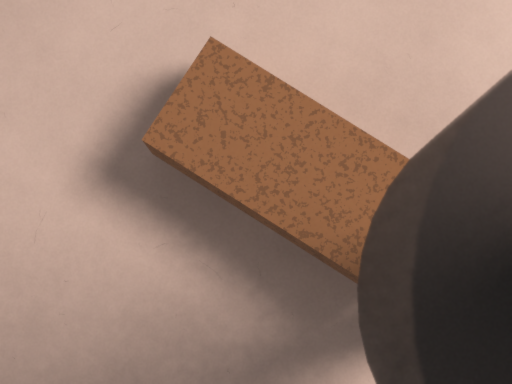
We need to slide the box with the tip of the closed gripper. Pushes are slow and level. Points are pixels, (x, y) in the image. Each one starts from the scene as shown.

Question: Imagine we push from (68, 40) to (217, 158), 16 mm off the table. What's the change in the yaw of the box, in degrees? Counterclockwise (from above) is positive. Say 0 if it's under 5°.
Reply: 6

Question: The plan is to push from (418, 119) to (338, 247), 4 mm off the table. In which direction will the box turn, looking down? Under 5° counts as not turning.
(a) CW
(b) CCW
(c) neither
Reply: a

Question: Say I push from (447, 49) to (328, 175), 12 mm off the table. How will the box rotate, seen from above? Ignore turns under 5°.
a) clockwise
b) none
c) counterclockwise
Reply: a

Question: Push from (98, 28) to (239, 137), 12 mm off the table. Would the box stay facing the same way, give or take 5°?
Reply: Yes

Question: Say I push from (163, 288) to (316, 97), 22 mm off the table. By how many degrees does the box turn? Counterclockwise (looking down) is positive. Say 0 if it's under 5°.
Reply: -33

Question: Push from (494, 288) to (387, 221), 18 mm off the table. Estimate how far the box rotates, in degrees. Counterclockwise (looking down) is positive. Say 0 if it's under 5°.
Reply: 0
